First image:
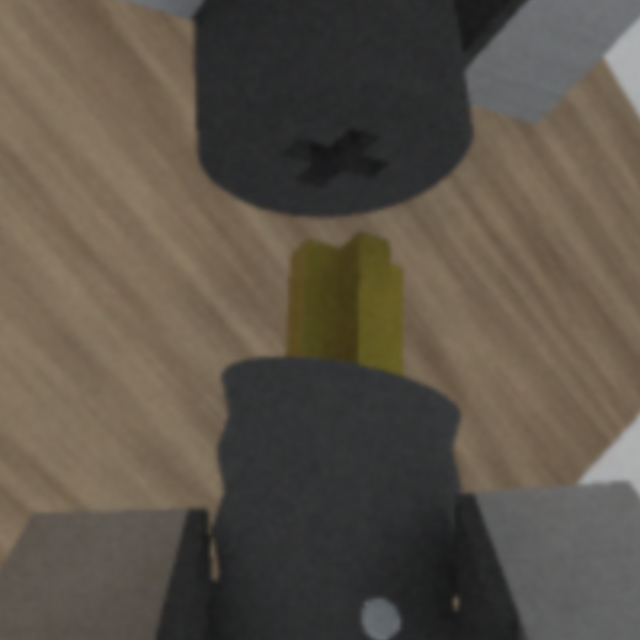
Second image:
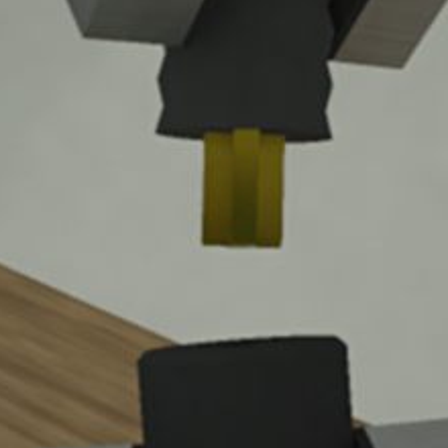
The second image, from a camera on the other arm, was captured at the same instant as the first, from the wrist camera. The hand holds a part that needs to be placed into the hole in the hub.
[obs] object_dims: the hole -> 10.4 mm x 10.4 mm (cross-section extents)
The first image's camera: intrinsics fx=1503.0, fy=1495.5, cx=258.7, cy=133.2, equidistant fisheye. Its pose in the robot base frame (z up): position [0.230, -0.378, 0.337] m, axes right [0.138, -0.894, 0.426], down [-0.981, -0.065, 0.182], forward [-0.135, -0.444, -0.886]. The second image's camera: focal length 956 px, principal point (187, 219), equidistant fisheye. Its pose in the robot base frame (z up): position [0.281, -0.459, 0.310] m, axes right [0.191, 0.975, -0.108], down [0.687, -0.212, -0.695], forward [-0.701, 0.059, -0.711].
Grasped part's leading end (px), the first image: (346, 259)
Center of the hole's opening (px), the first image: (336, 159)
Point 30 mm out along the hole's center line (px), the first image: (360, 453)
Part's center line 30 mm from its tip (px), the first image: (339, 574)
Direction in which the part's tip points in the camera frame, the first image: [0.05, -0.81, 0.58]
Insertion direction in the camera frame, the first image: [-0.05, -0.84, 0.54]
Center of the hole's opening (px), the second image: (238, 344)
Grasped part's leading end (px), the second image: (241, 247)
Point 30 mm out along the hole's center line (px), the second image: (220, 109)
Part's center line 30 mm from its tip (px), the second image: (246, 13)
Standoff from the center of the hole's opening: 12 mm
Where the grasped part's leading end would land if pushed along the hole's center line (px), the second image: (248, 344)
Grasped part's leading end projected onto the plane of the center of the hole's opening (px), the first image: (336, 145)

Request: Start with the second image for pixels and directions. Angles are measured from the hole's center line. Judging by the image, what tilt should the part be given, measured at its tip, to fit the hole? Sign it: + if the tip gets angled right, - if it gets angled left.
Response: 6°

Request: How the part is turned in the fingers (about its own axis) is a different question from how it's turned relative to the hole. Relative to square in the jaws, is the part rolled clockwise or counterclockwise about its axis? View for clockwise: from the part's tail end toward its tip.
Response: Clockwise

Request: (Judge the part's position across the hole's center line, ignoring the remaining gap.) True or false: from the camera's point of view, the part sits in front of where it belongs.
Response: True
